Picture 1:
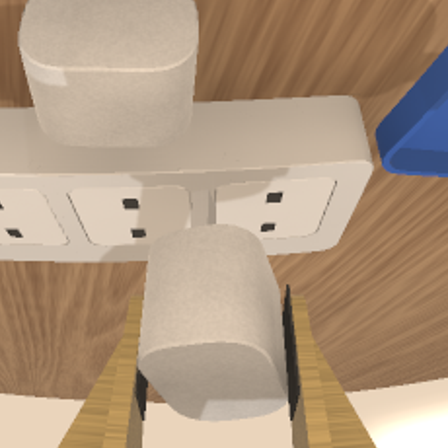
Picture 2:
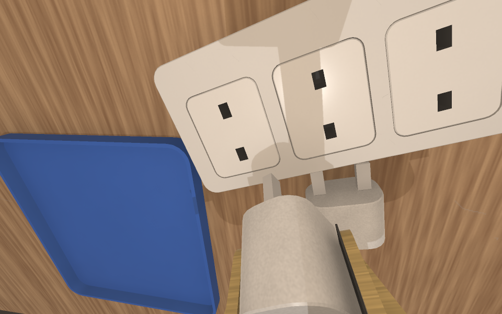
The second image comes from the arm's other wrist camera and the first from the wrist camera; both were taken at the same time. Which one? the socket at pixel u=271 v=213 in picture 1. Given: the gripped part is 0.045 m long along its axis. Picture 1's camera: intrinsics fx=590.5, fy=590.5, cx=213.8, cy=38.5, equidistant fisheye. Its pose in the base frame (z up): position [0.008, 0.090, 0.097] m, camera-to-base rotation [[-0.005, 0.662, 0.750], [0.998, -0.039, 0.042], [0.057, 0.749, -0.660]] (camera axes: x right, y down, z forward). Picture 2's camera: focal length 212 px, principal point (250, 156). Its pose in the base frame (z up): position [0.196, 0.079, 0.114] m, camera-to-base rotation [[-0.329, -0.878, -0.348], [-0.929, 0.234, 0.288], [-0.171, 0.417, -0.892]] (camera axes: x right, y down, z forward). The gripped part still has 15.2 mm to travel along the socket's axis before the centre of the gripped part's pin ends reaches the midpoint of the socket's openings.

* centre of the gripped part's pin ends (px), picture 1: (217, 227)
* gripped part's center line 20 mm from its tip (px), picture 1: (217, 290)
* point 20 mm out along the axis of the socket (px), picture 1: (278, 274)
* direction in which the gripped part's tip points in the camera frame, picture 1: [0.01, -0.50, 0.87]
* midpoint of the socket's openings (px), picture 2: (233, 133)
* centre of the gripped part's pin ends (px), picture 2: (285, 192)
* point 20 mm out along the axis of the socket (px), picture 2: (221, 149)
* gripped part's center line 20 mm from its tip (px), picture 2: (292, 236)
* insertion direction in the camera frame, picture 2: [0.17, -0.42, 0.89]
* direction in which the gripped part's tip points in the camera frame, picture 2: [0.00, -0.66, 0.75]
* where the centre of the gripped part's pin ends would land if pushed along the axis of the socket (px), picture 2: (286, 174)
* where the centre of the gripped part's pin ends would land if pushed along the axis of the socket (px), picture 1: (213, 174)
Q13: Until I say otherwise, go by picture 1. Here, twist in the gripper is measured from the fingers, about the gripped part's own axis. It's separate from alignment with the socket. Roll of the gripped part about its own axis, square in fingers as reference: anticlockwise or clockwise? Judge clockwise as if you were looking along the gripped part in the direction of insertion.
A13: anticlockwise
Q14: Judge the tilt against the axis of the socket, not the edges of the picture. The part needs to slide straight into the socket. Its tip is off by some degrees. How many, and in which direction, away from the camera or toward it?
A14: 19 degrees, away from the camera.
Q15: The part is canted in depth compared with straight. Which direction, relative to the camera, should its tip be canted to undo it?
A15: Toward the camera
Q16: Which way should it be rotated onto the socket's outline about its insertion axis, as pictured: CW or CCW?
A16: CW
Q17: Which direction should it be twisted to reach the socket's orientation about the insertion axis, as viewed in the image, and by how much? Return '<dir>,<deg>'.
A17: clockwise,16
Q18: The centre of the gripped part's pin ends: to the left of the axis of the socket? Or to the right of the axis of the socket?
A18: left
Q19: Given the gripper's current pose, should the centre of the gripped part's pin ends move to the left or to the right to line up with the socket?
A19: right
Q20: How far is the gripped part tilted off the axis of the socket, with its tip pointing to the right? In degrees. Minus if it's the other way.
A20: 2
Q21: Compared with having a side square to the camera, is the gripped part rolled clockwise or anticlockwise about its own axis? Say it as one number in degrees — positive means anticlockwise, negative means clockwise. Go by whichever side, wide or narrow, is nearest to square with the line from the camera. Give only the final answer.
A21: 16
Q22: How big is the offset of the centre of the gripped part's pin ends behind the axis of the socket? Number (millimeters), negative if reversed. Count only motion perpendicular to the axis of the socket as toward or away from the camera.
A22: -28.8
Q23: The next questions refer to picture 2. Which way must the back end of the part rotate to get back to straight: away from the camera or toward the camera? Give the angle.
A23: Toward the camera, 14°
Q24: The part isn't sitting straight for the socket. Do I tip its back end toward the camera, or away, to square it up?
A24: Toward
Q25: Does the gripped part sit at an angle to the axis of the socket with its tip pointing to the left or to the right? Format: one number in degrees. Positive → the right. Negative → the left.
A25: -13
